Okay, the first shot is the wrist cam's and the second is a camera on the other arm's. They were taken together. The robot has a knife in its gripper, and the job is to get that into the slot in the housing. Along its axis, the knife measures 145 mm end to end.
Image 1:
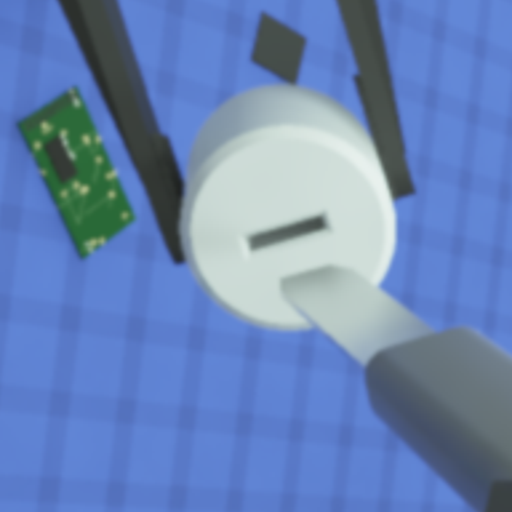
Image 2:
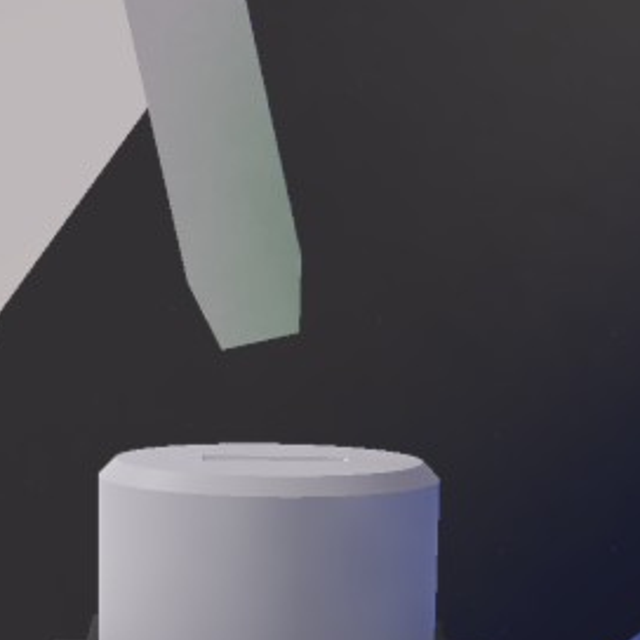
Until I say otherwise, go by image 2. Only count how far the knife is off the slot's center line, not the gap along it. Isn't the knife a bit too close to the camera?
No
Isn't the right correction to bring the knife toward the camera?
Yes
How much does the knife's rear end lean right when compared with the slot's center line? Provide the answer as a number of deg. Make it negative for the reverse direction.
-13
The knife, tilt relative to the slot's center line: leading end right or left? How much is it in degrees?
right, 13 deg
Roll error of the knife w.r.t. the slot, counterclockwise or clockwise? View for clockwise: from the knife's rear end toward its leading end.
clockwise
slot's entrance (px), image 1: (285, 234)
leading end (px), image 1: (305, 273)
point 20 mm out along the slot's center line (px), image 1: (288, 266)
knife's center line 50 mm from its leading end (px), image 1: (392, 345)
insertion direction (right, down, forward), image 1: [-0.19, -0.35, 0.92]
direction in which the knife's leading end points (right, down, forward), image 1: [-0.41, -0.27, 0.87]
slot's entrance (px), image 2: (275, 458)
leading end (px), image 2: (260, 341)
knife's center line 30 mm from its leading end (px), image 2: (200, 71)
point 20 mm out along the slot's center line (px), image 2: (278, 275)
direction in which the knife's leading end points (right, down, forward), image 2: [0.22, 0.96, 0.15]
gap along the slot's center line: 12.8 mm
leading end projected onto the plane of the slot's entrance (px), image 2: (259, 454)
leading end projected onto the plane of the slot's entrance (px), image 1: (302, 252)
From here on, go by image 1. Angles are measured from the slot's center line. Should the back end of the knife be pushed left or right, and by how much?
Left, 13°
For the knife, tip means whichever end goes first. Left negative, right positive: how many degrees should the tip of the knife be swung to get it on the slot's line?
13°
